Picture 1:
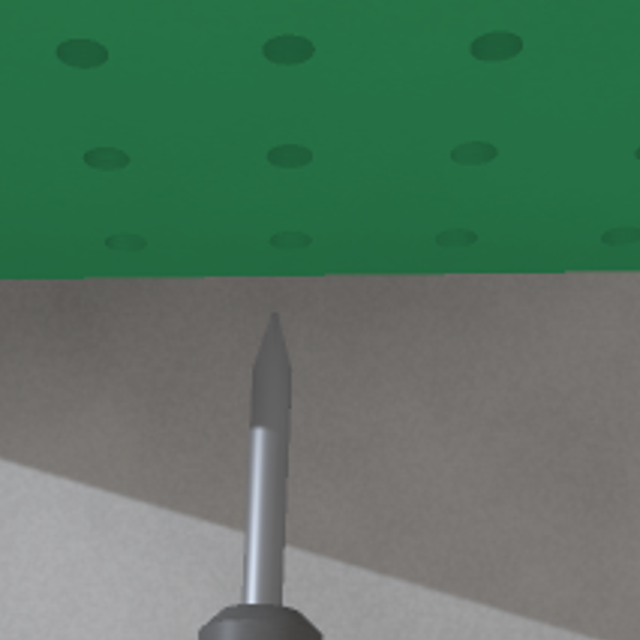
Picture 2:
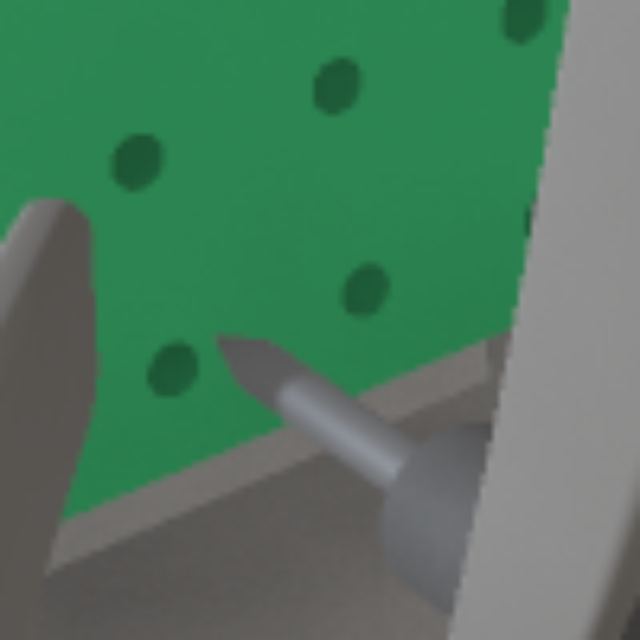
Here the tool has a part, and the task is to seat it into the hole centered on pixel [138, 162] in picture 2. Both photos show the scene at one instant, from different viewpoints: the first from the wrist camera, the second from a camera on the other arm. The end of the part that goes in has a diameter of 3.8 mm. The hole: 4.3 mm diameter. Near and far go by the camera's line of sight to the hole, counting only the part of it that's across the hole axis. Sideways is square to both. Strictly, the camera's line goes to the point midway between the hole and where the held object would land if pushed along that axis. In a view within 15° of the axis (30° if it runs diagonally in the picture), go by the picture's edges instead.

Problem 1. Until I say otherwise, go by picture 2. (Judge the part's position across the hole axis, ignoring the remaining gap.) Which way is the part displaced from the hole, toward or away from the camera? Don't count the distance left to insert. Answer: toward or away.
away
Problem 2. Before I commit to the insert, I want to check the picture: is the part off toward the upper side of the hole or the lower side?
It's off toward the lower side in the picture.
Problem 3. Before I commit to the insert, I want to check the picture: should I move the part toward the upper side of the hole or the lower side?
Move it toward the upper side in the picture.
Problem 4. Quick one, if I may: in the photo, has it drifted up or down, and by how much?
Down, 7.4 mm
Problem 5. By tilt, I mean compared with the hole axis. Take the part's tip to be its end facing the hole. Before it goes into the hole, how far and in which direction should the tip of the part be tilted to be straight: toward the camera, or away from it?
2° toward the camera
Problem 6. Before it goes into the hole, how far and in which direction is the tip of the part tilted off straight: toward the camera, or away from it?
2° away from the camera
